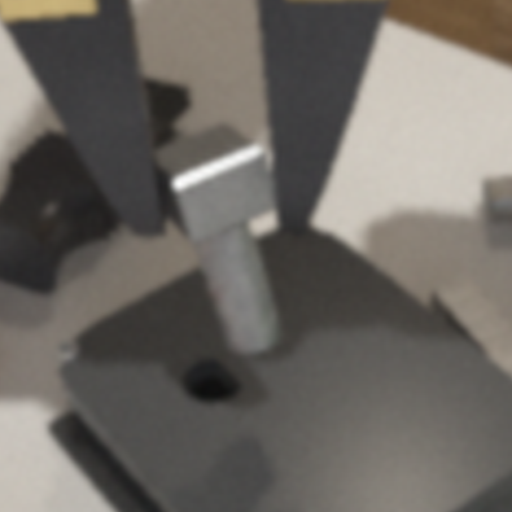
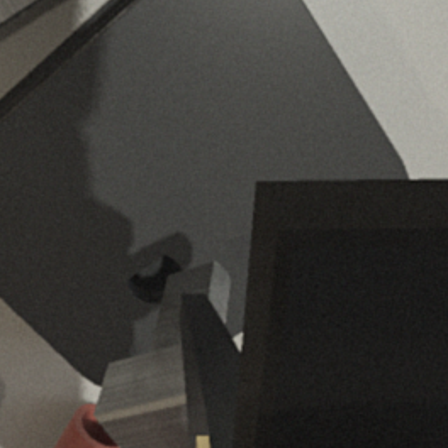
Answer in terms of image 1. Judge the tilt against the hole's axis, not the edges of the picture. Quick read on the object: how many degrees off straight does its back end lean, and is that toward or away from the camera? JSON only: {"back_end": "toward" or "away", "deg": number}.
{"back_end": "away", "deg": 12.4}
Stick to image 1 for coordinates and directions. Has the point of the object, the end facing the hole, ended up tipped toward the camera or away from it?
Toward the camera
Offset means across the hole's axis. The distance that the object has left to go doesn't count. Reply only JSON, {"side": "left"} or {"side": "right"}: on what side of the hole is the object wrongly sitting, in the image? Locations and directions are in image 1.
{"side": "right"}
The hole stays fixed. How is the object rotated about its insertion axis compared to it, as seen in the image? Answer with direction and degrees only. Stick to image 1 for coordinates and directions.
clockwise 10.4 degrees
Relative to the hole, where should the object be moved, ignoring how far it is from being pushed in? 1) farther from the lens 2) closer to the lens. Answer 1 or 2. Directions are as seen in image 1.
1
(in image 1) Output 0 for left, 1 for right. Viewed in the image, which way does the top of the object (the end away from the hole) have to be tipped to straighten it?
1
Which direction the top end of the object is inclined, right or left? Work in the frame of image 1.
It is inclined to the left.
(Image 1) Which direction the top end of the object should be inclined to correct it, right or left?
It should be inclined to the right.
